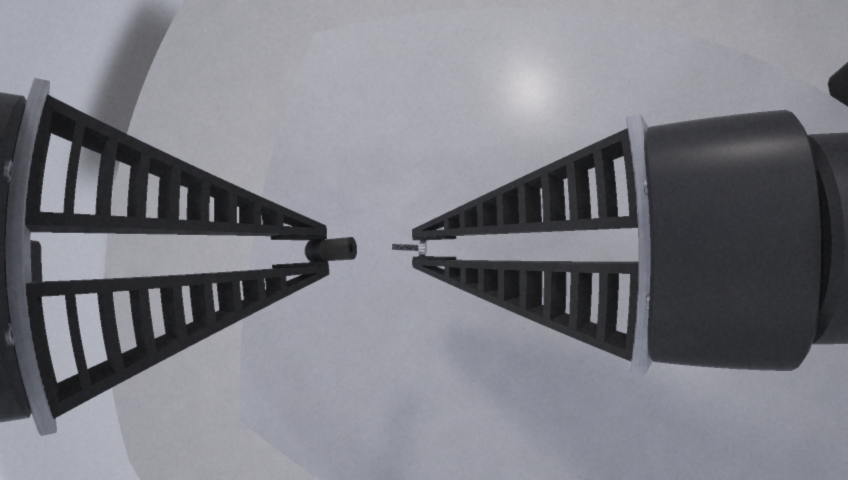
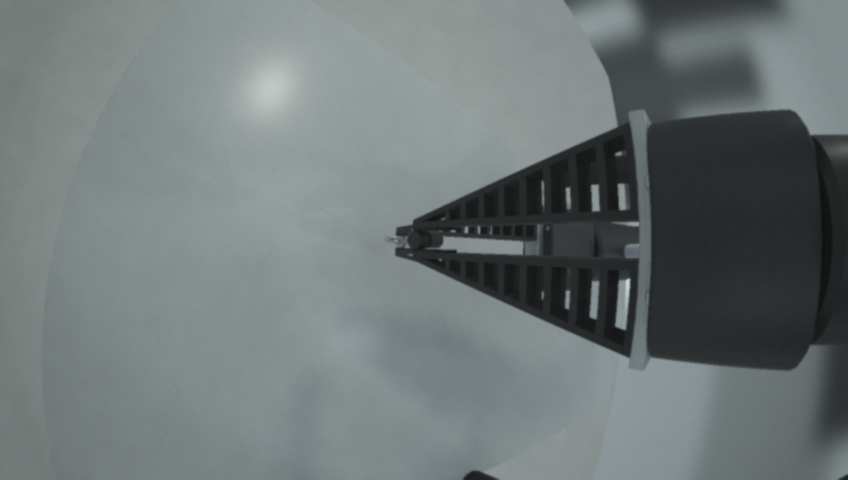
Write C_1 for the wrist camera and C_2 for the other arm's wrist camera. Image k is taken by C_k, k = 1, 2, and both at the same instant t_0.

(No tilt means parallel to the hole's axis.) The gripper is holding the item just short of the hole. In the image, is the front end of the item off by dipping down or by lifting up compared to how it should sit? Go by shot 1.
up
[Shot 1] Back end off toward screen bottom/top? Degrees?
Toward screen bottom, 7°
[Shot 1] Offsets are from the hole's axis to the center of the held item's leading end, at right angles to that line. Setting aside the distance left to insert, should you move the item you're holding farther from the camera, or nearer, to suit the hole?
Nearer
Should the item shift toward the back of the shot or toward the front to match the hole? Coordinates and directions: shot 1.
Toward the front
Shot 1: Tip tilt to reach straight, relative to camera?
4° away from the camera.
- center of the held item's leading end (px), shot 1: (392, 246)
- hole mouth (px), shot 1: (352, 248)
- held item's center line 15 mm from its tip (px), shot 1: (417, 248)
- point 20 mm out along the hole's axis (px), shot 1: (394, 245)
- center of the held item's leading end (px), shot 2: (385, 239)
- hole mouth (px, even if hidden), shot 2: (436, 240)
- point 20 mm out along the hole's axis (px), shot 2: (453, 240)
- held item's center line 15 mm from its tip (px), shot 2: (398, 241)
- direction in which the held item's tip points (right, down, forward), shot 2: [-0.55, -0.12, -0.83]
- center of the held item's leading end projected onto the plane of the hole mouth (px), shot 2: (382, 238)
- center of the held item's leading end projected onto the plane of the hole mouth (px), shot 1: (387, 246)
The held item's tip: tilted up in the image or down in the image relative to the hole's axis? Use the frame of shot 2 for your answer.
up
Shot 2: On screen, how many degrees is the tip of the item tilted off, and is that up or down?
7°, up
